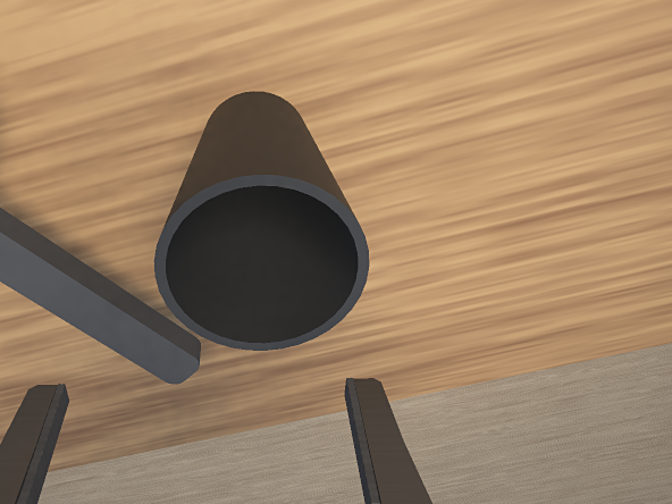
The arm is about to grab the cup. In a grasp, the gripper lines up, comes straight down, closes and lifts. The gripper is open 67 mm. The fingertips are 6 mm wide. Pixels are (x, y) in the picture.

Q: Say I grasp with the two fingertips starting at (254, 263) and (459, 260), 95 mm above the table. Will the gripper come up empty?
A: No
